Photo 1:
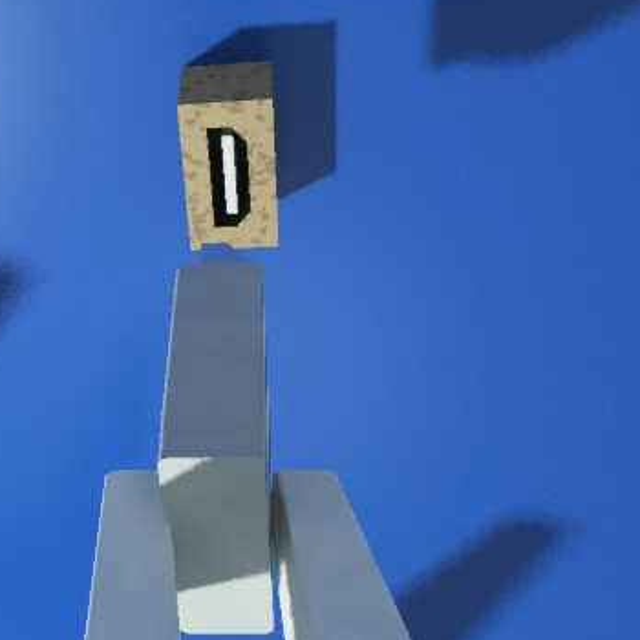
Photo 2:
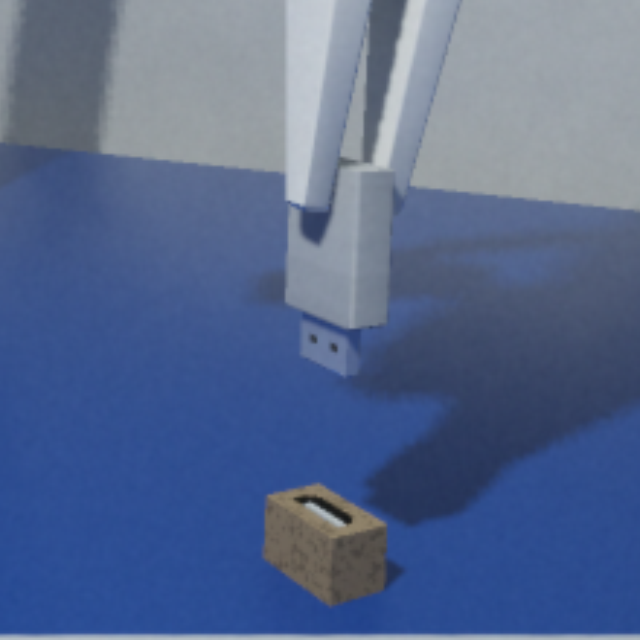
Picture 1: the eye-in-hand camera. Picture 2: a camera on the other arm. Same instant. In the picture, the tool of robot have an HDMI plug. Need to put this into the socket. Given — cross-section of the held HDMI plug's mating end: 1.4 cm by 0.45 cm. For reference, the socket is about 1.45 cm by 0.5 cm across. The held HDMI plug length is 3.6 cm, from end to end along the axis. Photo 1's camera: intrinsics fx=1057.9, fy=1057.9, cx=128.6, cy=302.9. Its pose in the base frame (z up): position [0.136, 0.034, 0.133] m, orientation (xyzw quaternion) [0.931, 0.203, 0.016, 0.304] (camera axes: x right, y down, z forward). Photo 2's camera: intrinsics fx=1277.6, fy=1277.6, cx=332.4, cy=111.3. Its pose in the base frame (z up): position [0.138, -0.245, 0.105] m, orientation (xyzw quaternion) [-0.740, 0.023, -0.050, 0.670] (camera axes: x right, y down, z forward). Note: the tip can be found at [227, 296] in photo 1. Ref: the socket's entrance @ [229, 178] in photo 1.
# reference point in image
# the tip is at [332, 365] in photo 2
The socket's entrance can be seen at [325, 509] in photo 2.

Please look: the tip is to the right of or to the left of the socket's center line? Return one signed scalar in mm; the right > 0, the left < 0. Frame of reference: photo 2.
0.2
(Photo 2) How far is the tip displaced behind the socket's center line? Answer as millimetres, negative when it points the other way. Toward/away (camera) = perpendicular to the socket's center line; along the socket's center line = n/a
0.0
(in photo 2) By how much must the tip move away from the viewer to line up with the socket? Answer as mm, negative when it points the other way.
0.0
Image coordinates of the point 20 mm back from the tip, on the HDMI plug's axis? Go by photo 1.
[223, 418]
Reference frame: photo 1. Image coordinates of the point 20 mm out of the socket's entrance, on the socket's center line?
[226, 262]
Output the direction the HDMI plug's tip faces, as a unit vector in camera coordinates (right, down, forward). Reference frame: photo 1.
[0.09, -0.57, 0.81]
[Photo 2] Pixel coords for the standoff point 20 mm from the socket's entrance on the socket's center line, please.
[330, 401]
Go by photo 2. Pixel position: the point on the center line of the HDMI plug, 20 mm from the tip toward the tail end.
[337, 253]
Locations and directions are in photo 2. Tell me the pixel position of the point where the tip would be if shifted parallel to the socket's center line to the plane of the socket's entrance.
[326, 509]
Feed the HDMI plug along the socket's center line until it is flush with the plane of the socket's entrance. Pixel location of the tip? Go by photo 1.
[230, 179]
